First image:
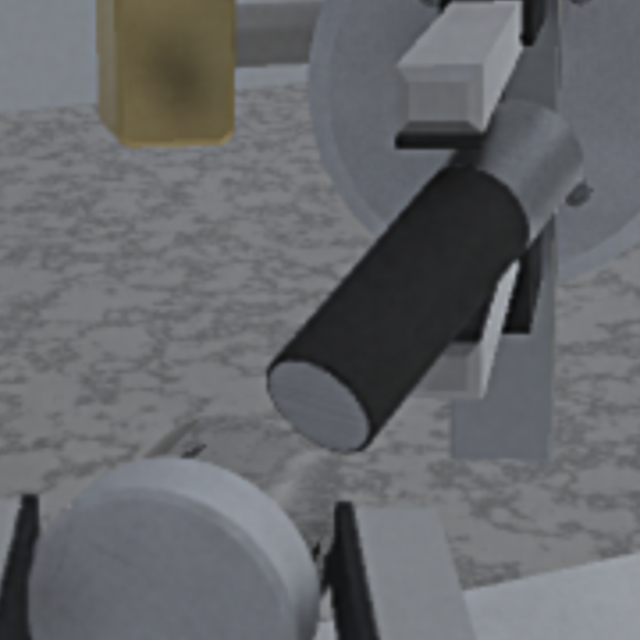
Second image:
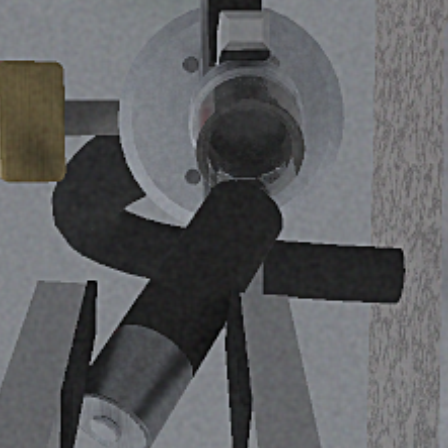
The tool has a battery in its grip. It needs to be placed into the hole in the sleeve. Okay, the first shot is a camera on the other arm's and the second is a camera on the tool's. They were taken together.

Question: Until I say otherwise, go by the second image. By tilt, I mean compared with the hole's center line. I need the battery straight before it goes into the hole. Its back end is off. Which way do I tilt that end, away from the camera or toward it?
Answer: Toward the camera.

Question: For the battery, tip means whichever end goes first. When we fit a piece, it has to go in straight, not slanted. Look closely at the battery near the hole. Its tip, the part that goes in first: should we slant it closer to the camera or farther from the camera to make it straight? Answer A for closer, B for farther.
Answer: B
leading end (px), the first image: (317, 407)
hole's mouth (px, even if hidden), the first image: (239, 520)
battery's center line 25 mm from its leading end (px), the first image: (431, 269)
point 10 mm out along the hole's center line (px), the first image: (269, 482)
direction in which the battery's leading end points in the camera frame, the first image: [-0.55, 0.68, -0.48]
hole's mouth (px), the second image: (250, 152)
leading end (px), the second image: (246, 210)
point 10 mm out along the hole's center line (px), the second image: (252, 171)
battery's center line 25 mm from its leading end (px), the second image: (183, 309)
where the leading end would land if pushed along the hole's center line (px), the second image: (240, 152)
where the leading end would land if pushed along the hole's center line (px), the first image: (240, 501)

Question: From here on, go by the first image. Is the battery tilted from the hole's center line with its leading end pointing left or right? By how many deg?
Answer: 19° left

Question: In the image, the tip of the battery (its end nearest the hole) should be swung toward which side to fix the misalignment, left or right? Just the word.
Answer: right
